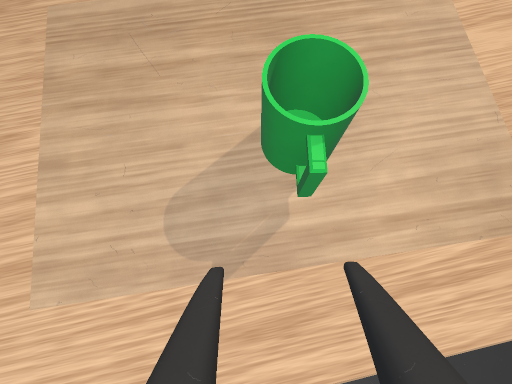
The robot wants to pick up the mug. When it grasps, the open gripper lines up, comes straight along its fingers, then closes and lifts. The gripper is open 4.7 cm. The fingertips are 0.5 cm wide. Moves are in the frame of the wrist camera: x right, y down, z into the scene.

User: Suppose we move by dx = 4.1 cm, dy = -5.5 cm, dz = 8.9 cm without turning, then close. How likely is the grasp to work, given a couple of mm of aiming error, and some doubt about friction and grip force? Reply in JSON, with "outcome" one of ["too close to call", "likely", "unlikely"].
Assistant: {"outcome": "likely"}

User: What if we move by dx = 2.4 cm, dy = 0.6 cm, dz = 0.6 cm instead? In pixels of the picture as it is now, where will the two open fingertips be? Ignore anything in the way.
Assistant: (283, 280) and (396, 275)

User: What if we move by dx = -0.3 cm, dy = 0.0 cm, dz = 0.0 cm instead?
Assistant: (215, 270) and (335, 265)

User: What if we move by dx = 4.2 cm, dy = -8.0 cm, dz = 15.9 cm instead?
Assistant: (286, 139) and (336, 138)

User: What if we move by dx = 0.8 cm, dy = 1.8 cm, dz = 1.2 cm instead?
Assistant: (246, 304) and (354, 300)

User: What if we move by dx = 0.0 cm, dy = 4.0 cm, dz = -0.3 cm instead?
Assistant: (223, 377) and (346, 372)
